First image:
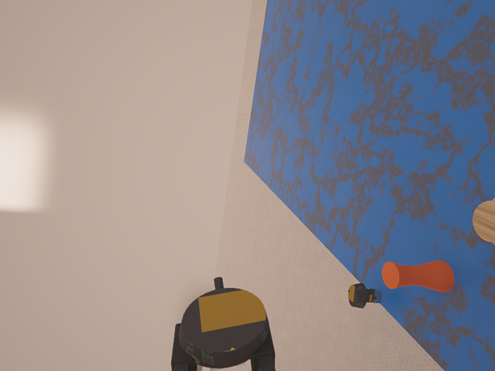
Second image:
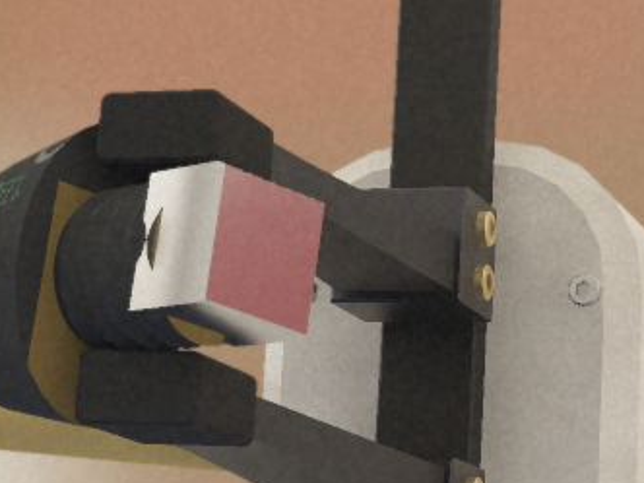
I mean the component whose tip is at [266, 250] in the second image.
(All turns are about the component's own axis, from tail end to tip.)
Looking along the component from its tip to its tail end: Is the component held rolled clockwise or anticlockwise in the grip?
clockwise

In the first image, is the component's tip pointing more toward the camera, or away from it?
away

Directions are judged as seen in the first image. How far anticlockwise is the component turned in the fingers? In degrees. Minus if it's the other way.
6

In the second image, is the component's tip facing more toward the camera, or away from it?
toward
